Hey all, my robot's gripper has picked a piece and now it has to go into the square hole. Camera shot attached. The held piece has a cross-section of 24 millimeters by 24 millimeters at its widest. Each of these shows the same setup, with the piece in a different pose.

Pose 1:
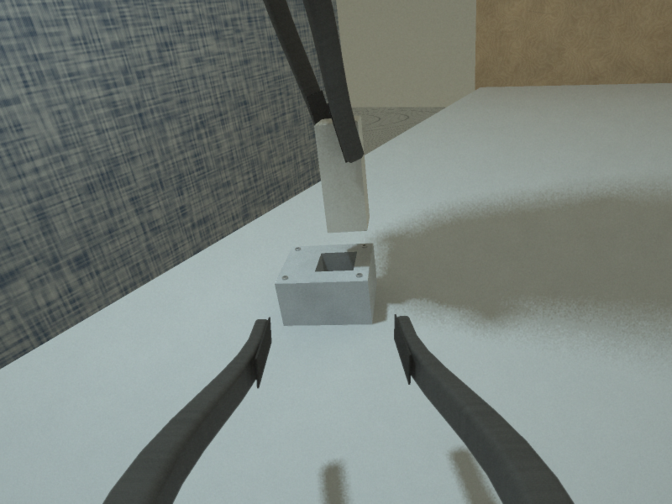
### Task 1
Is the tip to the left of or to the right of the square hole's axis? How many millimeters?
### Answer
right, 11 mm
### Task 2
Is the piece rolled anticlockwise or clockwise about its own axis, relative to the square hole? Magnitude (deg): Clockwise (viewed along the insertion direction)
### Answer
anticlockwise, 1°
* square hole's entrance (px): [336, 261]
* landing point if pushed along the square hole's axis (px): [353, 260]
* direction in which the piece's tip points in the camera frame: [0.11, 0.92, 0.38]

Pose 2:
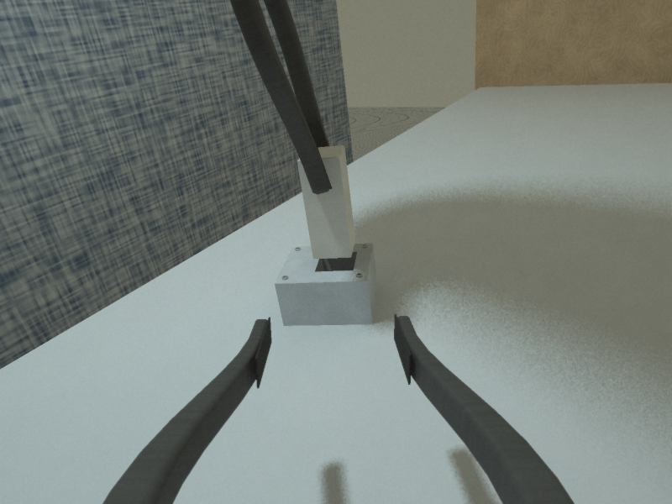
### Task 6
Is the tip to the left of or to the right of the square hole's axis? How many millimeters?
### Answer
0 mm
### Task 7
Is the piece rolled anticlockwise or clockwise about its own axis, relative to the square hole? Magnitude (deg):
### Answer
0°
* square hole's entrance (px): [336, 261]
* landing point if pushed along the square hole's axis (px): [336, 261]
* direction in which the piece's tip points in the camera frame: [0.12, 0.88, 0.46]

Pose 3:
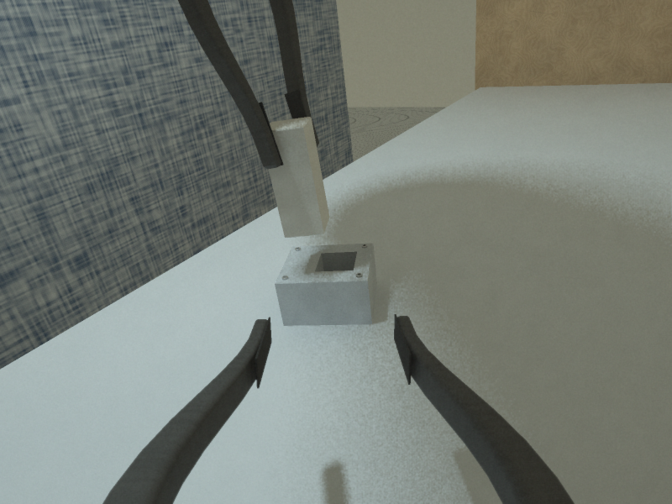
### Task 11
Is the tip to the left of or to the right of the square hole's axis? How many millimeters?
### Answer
left, 15 mm
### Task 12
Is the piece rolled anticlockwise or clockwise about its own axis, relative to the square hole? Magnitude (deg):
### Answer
anticlockwise, 1°
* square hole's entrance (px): [336, 261]
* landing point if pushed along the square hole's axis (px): [314, 267]
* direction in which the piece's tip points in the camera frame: [0.16, 0.87, 0.46]

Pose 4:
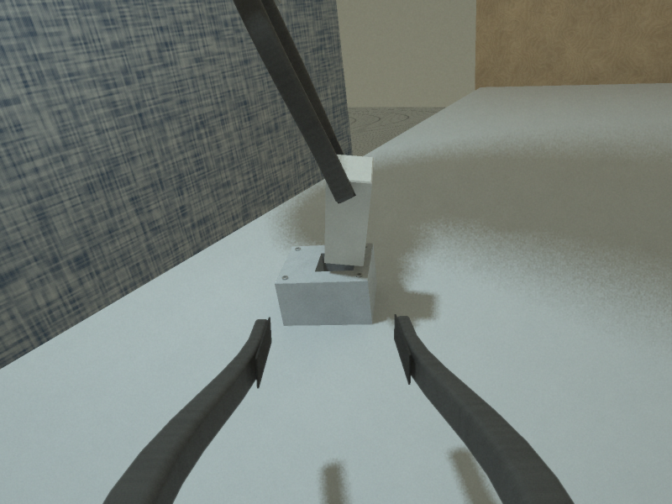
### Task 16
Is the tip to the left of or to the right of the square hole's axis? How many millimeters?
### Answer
right, 6 mm
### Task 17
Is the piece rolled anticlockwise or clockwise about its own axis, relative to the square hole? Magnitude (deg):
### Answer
anticlockwise, 2°
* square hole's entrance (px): [336, 261]
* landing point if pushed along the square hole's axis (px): [346, 263]
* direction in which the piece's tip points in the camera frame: [-0.04, 0.71, 0.71]

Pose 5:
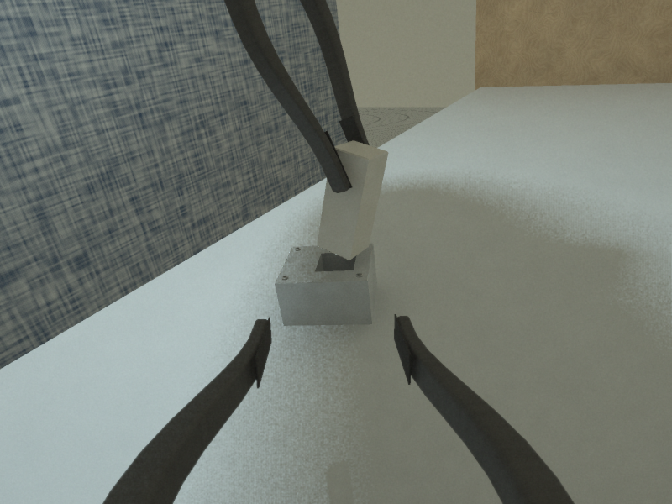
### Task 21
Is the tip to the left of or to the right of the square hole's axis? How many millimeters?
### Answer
right, 5 mm
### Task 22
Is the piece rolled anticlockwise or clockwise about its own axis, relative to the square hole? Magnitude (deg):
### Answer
clockwise, 24°
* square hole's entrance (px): [336, 261]
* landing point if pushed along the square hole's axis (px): [345, 262]
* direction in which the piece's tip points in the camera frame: [-0.15, 0.86, 0.48]

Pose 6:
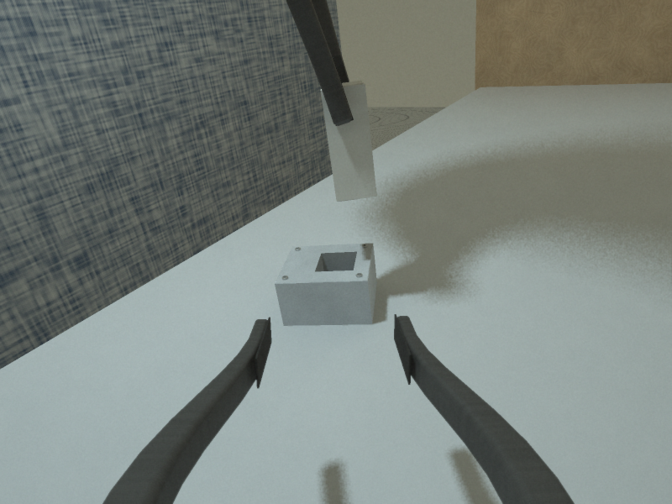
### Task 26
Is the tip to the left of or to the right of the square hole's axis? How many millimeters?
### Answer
right, 17 mm
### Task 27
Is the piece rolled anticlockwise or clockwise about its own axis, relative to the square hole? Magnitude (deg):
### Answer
anticlockwise, 9°
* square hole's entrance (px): [336, 261]
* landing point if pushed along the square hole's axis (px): [362, 255]
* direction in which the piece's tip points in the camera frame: [0.13, 0.91, 0.40]

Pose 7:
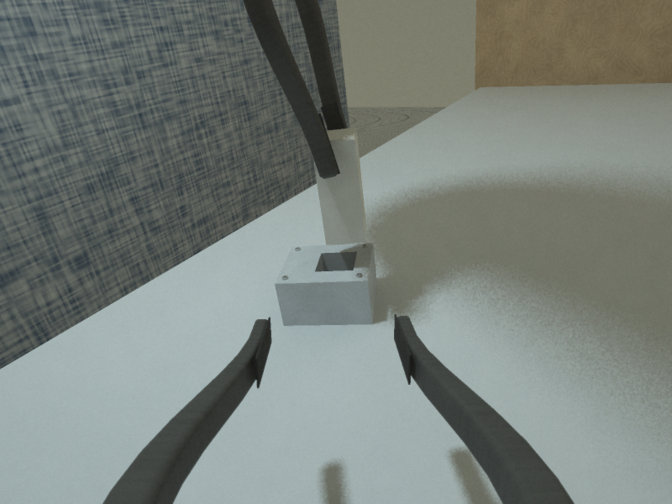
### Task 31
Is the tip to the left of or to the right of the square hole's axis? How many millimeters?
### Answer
right, 9 mm
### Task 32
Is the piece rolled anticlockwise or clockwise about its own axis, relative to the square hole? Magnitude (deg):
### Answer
anticlockwise, 4°
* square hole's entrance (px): [336, 261]
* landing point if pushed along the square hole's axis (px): [350, 261]
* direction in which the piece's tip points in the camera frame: [0.12, 0.87, 0.47]

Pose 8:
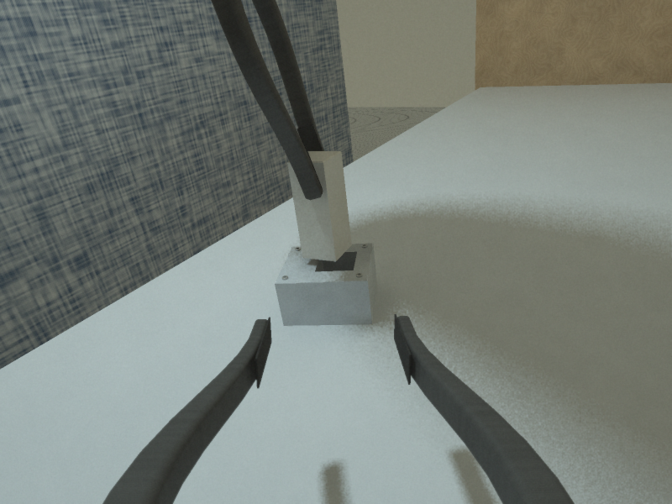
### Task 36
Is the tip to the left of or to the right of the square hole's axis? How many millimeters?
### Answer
left, 5 mm
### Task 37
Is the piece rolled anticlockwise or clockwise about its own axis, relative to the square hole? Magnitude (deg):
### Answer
clockwise, 18°
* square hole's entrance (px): [336, 261]
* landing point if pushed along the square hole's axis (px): [328, 258]
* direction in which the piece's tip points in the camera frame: [0.11, 0.90, 0.42]
